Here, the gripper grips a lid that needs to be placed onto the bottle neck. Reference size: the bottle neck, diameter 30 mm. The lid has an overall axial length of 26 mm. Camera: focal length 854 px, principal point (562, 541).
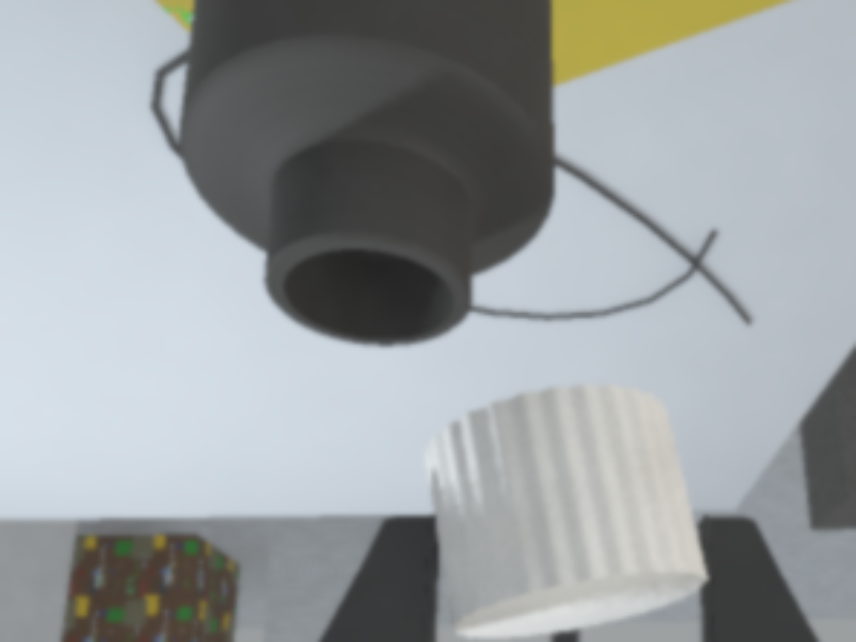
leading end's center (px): (547, 440)
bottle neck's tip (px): (370, 298)
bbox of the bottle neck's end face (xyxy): [268, 239, 467, 346]
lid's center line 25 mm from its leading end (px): (579, 601)
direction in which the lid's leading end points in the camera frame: [-0.19, -0.95, 0.25]
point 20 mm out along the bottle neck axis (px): (365, 424)
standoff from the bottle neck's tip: 20.0 mm
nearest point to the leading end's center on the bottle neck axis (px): (365, 424)
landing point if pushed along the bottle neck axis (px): (545, 321)
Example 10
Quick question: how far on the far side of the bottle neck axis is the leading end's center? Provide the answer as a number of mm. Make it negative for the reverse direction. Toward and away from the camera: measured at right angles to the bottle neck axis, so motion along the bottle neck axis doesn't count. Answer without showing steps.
4.4
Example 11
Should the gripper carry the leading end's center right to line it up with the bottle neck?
no
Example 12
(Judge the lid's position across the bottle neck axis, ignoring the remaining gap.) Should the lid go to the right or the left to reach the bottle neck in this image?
The left
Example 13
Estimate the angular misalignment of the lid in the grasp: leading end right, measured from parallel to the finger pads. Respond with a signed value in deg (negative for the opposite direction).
-11
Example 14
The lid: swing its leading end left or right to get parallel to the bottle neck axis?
right
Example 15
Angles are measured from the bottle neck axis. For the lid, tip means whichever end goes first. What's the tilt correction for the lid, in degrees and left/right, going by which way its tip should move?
10° right
